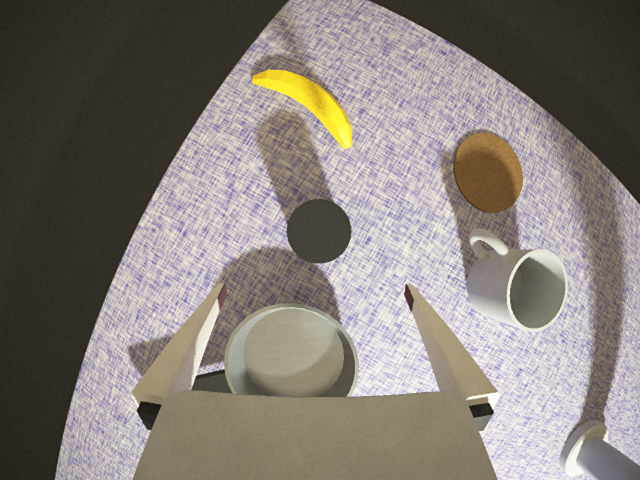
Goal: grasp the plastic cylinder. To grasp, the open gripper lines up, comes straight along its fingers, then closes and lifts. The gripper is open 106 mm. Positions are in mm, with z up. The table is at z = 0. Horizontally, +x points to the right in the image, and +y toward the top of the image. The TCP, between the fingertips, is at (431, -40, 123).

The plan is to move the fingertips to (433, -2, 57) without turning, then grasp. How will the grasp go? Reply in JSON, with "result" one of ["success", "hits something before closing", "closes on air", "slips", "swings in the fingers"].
{"result": "success"}

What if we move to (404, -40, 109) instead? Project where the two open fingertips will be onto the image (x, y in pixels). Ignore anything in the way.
(193, 284) and (357, 287)

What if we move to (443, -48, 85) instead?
(256, 293) and (406, 293)

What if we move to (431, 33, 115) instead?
(231, 168) and (400, 170)

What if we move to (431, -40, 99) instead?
(236, 284) and (395, 285)

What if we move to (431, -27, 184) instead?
(187, 274) and (444, 275)

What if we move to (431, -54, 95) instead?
(237, 303) and (393, 303)

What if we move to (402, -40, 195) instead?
(118, 304) and (380, 314)
